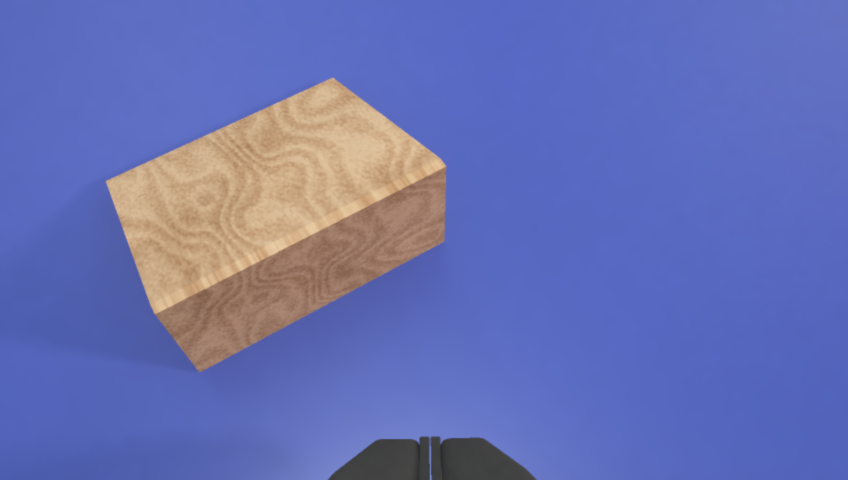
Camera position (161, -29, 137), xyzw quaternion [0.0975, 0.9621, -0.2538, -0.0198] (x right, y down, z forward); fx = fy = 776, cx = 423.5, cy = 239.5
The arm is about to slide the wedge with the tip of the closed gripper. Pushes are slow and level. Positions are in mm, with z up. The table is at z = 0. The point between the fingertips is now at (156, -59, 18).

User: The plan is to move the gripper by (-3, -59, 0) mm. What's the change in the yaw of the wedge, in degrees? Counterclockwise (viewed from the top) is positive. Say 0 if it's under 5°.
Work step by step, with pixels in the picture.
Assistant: The push goes from (430, 451) to (383, 141).
In the picture, it goes mostly up.
The center of mass is at (279, 213). Projected to the push's height, it's at (271, 189).
The push's line passes right of the center of mass.
Pushing up, right of the center of mass, turns it counterclockwise.
Answer: 33
